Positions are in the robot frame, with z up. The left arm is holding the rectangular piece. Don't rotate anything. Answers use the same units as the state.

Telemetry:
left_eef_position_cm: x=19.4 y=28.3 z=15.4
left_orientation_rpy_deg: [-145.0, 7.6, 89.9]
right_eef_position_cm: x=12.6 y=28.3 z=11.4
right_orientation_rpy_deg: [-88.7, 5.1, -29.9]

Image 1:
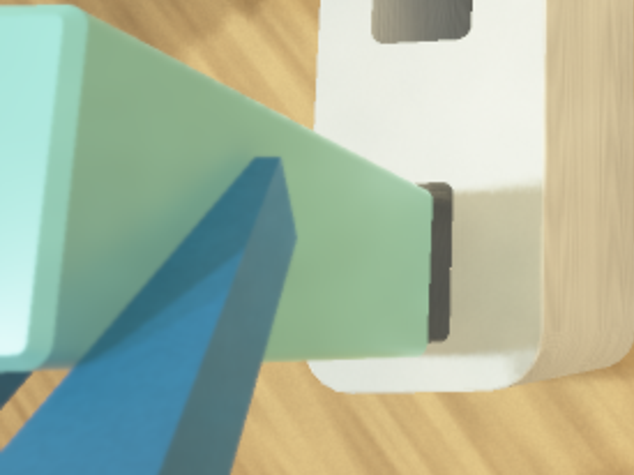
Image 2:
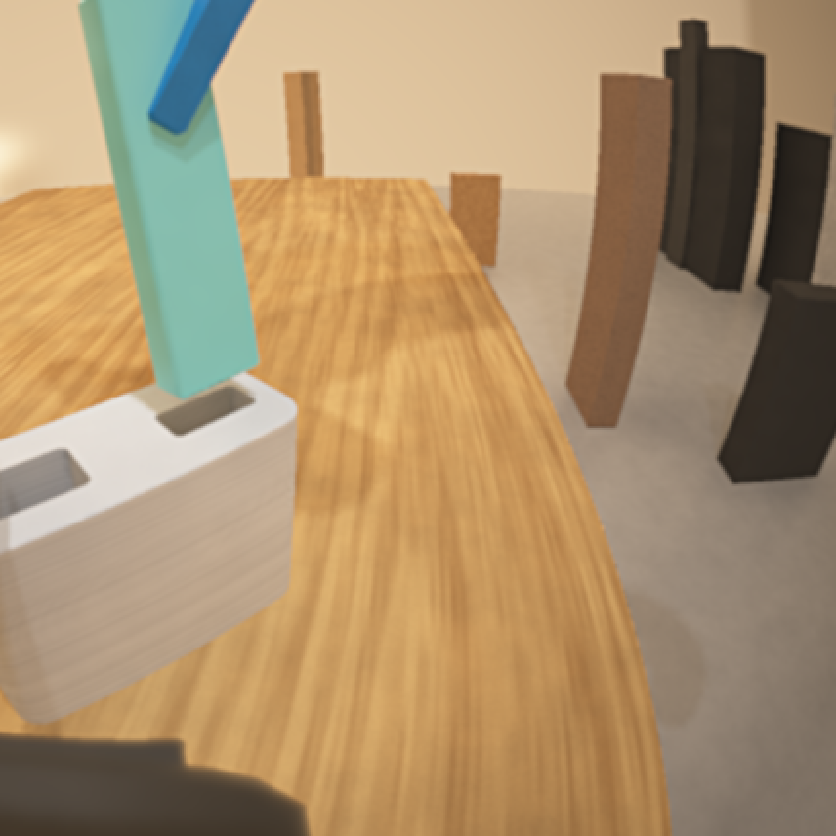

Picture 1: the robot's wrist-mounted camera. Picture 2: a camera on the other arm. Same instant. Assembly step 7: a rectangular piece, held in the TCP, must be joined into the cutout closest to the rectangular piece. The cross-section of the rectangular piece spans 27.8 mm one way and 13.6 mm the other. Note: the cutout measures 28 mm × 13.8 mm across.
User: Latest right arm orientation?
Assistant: [-88.7, 5.1, -29.9]
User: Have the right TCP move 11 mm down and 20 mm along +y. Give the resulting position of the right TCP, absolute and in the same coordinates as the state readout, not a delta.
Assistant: x=12.6 y=30.3 z=10.3
